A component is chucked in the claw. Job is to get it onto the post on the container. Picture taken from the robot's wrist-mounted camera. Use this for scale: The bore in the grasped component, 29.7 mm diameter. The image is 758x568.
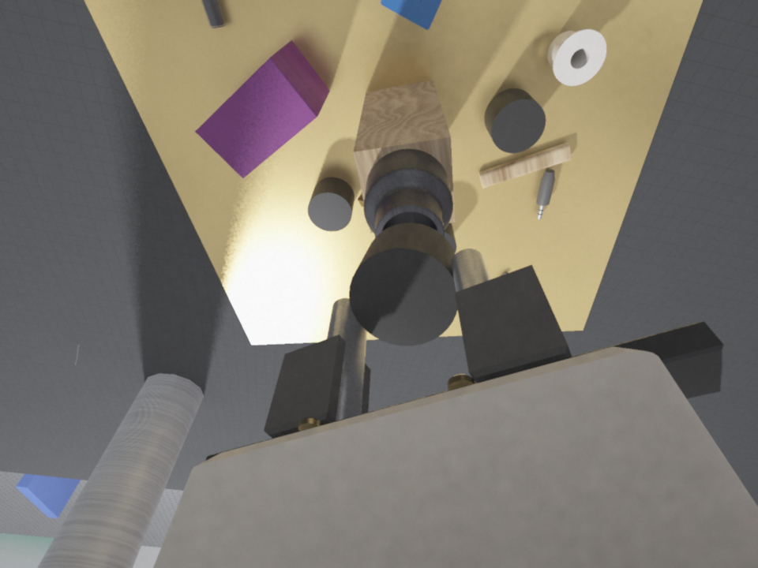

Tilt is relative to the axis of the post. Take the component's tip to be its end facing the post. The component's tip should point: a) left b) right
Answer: a
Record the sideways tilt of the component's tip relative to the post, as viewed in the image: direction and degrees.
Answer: Right, 6°
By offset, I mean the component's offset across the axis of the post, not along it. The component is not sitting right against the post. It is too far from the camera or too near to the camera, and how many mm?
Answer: Too near to the camera, by 1 mm.
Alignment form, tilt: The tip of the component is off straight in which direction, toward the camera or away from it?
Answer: The tip is off straight by 16° away from the camera.
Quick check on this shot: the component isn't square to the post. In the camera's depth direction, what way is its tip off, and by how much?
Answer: Away from the camera, 16°
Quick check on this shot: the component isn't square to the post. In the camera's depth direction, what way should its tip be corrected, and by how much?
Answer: Toward the camera, 16°
